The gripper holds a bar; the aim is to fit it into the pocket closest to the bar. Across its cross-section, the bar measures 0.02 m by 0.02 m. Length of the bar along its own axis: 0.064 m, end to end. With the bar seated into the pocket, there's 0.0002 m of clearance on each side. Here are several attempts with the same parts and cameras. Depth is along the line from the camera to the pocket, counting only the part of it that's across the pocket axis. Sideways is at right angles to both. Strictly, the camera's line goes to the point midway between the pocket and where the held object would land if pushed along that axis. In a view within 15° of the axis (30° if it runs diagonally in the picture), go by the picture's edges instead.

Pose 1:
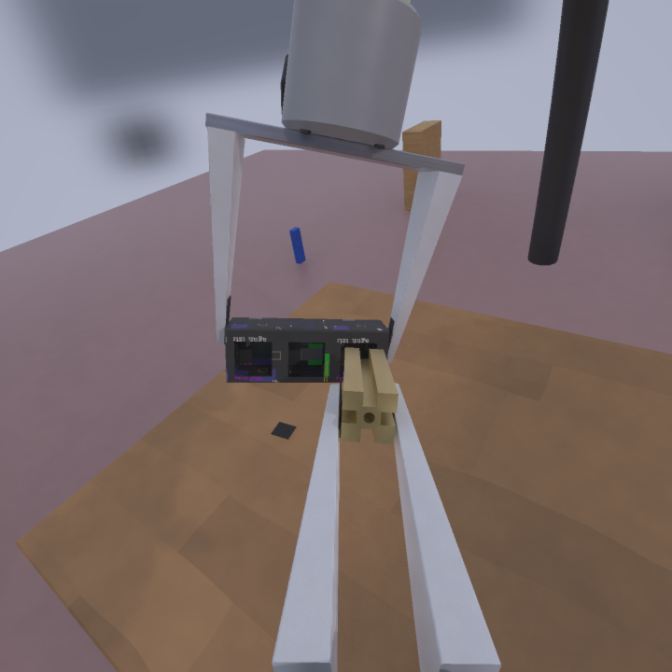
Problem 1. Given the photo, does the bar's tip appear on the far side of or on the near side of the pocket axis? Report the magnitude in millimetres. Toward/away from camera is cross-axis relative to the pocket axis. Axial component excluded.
near side, 1.8 mm
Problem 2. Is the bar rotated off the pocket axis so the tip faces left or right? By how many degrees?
right, 5.3°
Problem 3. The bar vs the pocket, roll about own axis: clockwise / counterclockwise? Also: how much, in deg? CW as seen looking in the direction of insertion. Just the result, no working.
clockwise, 0.7°
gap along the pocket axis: 16.7 mm

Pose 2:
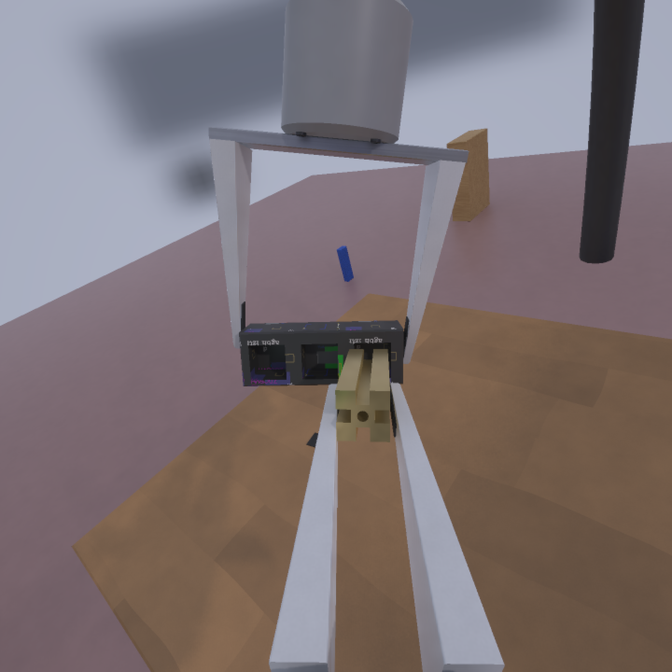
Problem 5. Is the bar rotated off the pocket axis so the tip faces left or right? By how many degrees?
right, 4.5°
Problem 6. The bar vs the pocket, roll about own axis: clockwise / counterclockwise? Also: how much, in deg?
0.0°
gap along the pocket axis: 12.0 mm

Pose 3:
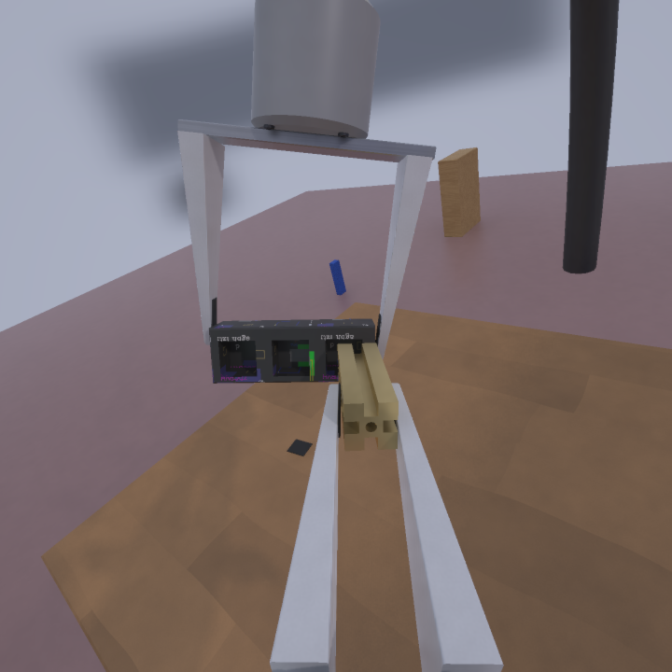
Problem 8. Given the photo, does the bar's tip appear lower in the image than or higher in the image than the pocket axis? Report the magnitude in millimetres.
higher, 0.3 mm
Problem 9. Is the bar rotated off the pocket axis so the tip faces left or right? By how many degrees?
left, 2.9°
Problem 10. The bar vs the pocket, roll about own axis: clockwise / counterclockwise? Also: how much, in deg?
counterclockwise, 0.5°
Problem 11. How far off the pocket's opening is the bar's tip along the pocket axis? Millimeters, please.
Hard to tell when looking along the axis: probably 0 to 16 mm. A look from the side would help.

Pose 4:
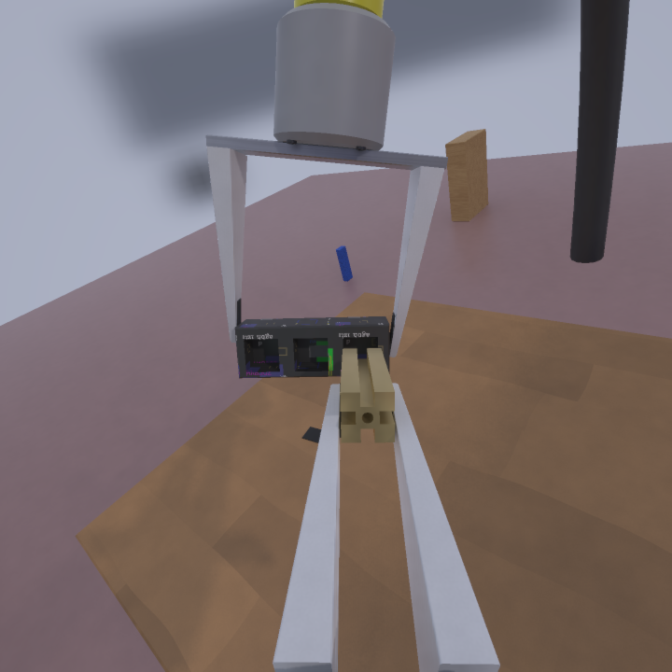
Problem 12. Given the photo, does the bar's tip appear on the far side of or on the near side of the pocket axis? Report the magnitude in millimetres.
0.0 mm
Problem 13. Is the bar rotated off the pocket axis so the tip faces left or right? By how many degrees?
0.0°
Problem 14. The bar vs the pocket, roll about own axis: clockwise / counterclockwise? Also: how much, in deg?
0.0°
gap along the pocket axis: 25.9 mm

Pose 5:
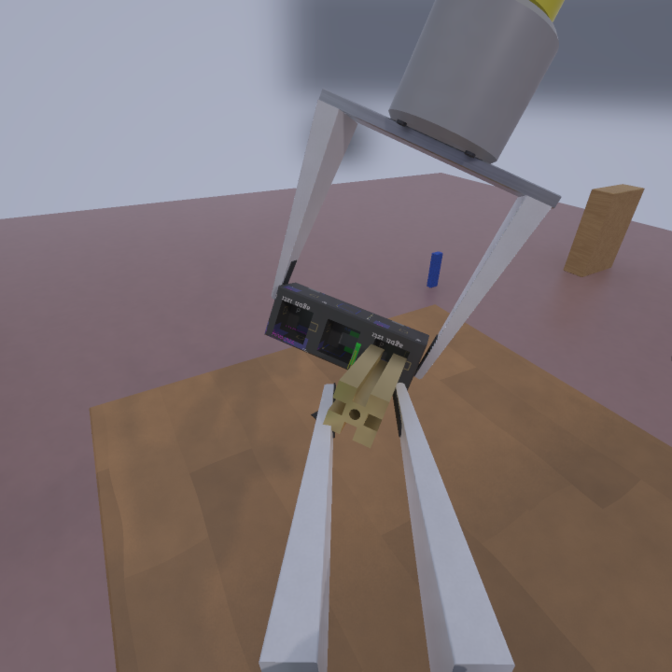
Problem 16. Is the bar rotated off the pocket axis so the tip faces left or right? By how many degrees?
0.0°
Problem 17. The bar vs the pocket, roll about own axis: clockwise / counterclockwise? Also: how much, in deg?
0.0°
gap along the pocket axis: 14.7 mm

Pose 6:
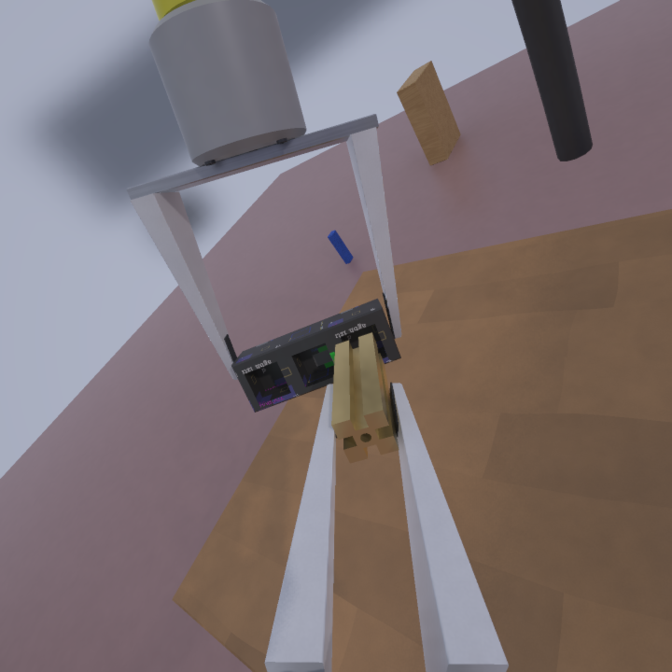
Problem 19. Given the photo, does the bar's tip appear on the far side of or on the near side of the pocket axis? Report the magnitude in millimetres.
near side, 0.5 mm
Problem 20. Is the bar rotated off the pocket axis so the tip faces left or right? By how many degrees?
right, 2.4°
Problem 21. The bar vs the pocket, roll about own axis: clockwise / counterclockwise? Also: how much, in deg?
clockwise, 1.1°
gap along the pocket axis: 14.1 mm

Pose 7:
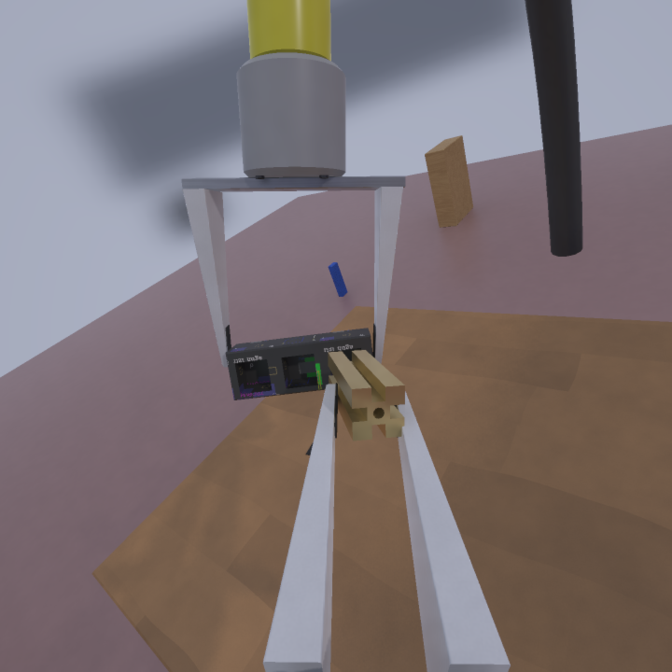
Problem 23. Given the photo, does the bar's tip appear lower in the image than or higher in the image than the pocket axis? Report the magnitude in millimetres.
higher, 7.6 mm
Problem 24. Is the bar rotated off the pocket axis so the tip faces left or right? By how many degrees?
left, 9.8°
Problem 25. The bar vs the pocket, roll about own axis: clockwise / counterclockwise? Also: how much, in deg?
clockwise, 5.8°
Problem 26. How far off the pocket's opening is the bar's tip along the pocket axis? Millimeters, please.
Hard to tell when looking along the axis: probably 18 to 43 mm. A look from the side would help.

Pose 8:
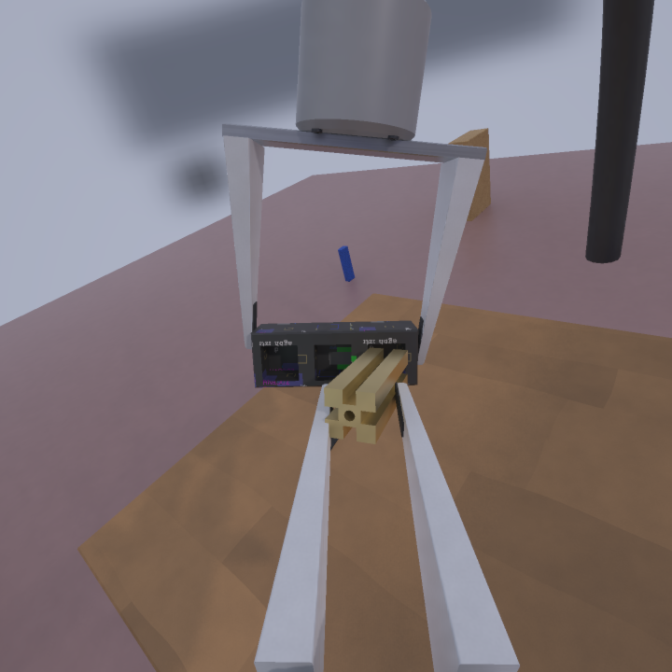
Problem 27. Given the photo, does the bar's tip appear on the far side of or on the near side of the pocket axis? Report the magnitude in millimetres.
far side, 0.1 mm
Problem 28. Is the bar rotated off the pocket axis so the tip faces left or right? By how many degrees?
right, 17.6°
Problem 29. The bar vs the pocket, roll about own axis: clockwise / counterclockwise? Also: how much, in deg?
clockwise, 0.3°
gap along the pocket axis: 10.2 mm
